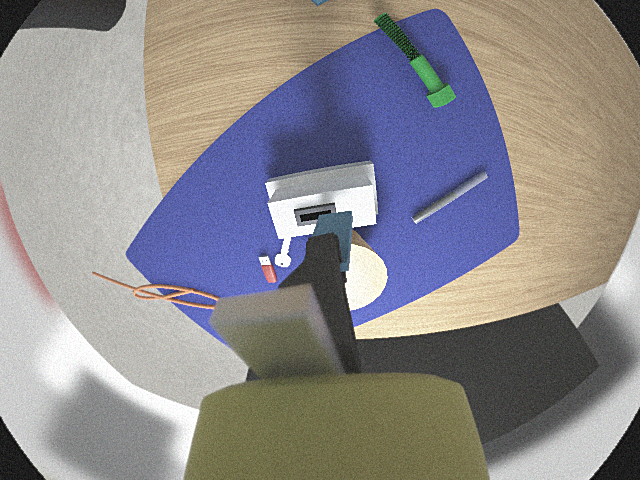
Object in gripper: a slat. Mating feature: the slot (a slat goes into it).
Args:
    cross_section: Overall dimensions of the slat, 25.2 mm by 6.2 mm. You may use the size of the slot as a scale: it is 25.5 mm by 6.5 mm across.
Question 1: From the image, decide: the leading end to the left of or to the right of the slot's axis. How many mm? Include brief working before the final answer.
Leading end at (336, 216), slot at (315, 215)
Gap along the axis ≈ 8.7 mm
Pushed straight in, it lands at (335, 211)
Its miss has a component of 19.9 px to the right
Scale that way ≈ 1.25 px/mm
Offset = 19.9 / 1.25 = 15.9 mm
So: 15.9 mm right
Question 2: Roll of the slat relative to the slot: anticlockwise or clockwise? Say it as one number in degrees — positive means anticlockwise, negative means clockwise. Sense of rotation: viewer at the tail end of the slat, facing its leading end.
+3
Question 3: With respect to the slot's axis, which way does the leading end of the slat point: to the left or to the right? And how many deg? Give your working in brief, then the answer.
Leading end at (336, 216)
20 mm back along its center line: (333, 229)
If it were straight, that would be at (337, 228)
The difference has a component of 3.9 px to the left
At about 1.46 px/mm, that's 3.9 / 1.46 = 2.7 mm
Its tail end leans asin(2.7 / 20) = 8° that way, so its leading end points to the right
So: 8° right
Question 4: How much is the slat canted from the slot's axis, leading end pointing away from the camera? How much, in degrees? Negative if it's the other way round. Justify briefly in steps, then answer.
If it were straight, the slat would be seen about 26° from end-on
It's seen about 27° from end-on
Its tail end leans 27 - 26 = 1° further from the camera, so its leading end points nearer to the camera
So: -1
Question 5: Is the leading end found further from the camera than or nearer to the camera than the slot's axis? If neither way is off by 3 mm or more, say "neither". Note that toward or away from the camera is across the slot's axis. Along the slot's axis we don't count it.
Nearer
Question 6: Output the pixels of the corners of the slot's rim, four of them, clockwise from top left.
(299, 215), (330, 209), (332, 217), (301, 222)
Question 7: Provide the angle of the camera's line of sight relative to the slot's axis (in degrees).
26
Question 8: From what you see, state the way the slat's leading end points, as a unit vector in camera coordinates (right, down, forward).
[0.16, -0.53, 0.83]
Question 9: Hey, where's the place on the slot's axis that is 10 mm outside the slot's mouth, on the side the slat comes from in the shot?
(315, 221)
